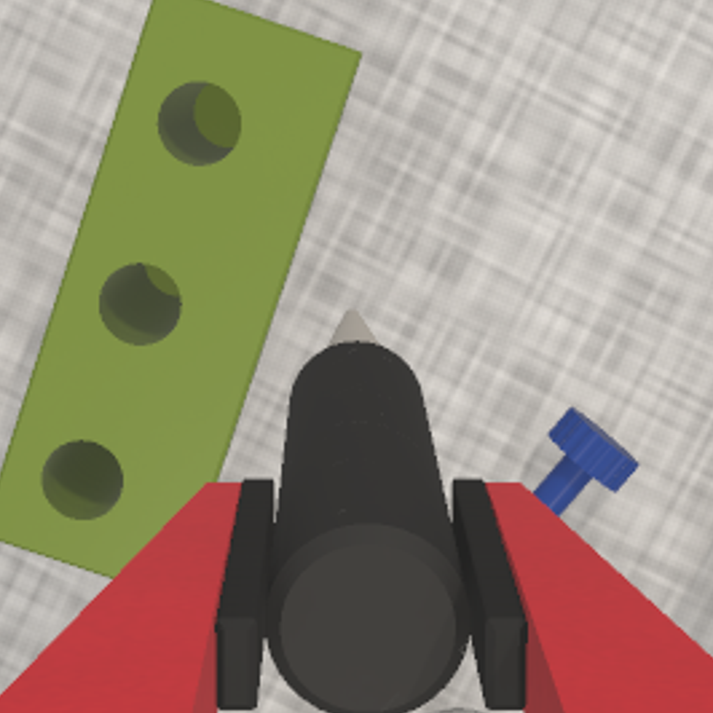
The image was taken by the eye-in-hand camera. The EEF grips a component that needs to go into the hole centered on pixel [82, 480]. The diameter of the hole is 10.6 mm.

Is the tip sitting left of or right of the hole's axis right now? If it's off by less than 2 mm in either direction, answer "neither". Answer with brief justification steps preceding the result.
Tip at (351, 317), hole at (82, 480)
Gap along the axis ≈ 8.7 mm
Pushed straight in, it lands at (352, 307)
Its miss has a component of 271.4 px right
Scale that way ≈ 7.84 px/mm
Offset = 271.4 / 7.84 = 34.6 mm
Final answer: right

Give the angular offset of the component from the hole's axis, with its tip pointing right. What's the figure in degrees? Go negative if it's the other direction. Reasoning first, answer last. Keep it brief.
Tip at (351, 317)
50 mm back along its center line: (356, 409)
If it were straight, that would be at (347, 392)
The difference has a component of 9.3 px right
At about 10.61 px/mm, that's 9.3 / 10.61 = 0.9 mm
Its tail end leans asin(0.9 / 50) = 1° that way, so its tip points left
Final answer: -1

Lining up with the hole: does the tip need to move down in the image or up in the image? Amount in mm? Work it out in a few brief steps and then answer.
Tip at (351, 317), hole at (82, 480)
Gap along the axis ≈ 8.7 mm
Pushed straight in, it lands at (352, 307)
Its miss has a component of 173.8 px up in the image
Scale that way ≈ 7.72 px/mm
Offset = 173.8 / 7.72 = 22.5 mm
Final answer: down, 22.5 mm

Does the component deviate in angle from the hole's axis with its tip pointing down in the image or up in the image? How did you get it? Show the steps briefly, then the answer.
Tip at (351, 317)
50 mm back along its center line: (356, 409)
If it were straight, that would be at (347, 392)
The difference has a component of 16.8 px down in the image
At about 10.44 px/mm, that's 16.8 / 10.44 = 1.6 mm
Its tail end leans asin(1.6 / 50) = 2° that way, so its tip points up in the image
Final answer: up

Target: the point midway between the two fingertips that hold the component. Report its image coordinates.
(362, 512)

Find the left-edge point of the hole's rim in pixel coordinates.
(41, 480)

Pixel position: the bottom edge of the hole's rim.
(83, 520)

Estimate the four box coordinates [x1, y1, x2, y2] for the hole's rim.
[41, 440, 123, 520]

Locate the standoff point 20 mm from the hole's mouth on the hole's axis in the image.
(55, 519)

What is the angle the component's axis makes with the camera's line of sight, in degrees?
10 degrees

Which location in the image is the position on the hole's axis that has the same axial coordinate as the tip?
(71, 496)

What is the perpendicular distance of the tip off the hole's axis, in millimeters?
41.3 mm
